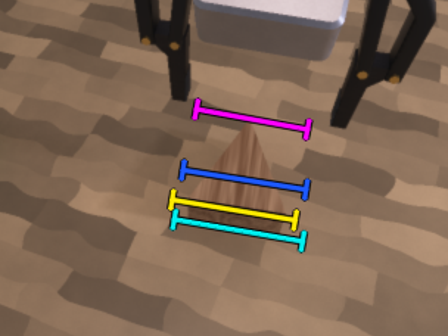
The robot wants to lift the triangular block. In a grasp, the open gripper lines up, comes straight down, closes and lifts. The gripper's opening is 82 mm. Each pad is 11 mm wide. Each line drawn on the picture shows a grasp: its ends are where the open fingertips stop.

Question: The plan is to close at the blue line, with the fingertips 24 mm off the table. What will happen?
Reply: It's held firmly, and lifts cleanly.
